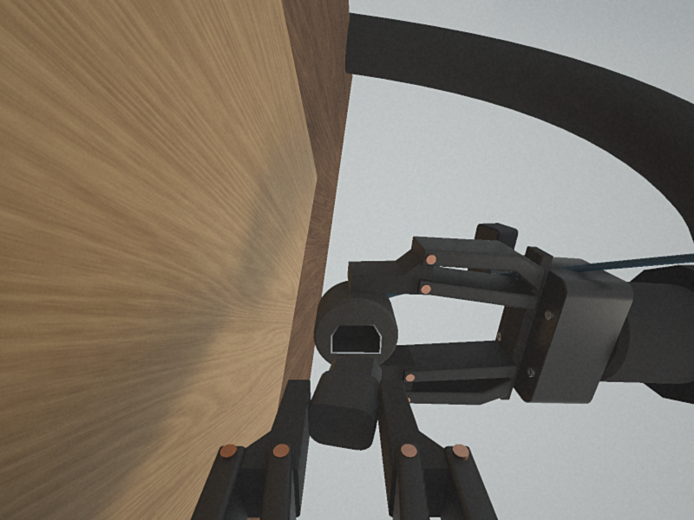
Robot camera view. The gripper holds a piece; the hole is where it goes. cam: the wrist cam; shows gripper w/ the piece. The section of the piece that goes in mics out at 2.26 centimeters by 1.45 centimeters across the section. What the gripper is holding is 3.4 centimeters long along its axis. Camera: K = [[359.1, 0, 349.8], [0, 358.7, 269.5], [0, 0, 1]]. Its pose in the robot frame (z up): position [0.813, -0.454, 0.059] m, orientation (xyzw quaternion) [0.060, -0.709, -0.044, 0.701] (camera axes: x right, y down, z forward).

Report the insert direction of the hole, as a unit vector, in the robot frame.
[-0.92, -0.38, -0.08]

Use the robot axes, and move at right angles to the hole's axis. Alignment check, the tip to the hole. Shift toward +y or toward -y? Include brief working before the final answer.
Move to the right ≈ 0.6 mm, along [0.00, -0.19, 0.98]
Move further from the camera ≈ -4.7 mm, along [-0.39, 0.90, 0.18]
y: 0.6 × -0.19 + -4.7 × 0.9 = -4.3 mm
Final answer: -y

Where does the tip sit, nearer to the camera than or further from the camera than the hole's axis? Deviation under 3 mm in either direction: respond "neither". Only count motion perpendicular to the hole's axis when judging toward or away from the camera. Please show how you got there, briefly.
Tip at (356, 368), hole at (356, 339)
Gap along the axis ≈ 16.8 mm
Pushed straight in, it lands at (355, 347)
Its miss has a component of 8.4 px further from the camera
Scale that way ≈ 1.76 px/mm
Offset = 8.4 / 1.76 = 4.8 mm
Final answer: further

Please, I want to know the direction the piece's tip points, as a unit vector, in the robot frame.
[-0.91, -0.40, 0.12]

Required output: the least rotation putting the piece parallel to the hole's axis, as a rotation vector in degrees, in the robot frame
[4, -10, -2]

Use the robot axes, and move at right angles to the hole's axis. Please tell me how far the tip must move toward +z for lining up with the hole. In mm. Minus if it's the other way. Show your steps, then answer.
Move to the right ≈ 0.6 mm, along [0.00, -0.19, 0.98]
Move further from the camera ≈ -4.7 mm, along [-0.39, 0.90, 0.18]
z: 0.6 × 0.98 + -4.7 × 0.18 = -0.3 mm
Final answer: -0.3

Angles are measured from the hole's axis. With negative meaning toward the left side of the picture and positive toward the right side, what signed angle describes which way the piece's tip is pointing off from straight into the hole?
+11°

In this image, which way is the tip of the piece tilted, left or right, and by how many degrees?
Right, 11 degrees

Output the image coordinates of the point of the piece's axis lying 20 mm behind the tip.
(347, 400)

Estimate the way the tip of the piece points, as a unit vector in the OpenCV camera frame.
[0.19, -0.36, 0.91]

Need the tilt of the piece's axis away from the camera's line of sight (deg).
38

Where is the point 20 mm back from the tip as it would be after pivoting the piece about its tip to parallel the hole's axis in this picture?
(357, 400)

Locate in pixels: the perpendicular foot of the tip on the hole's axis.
(357, 359)
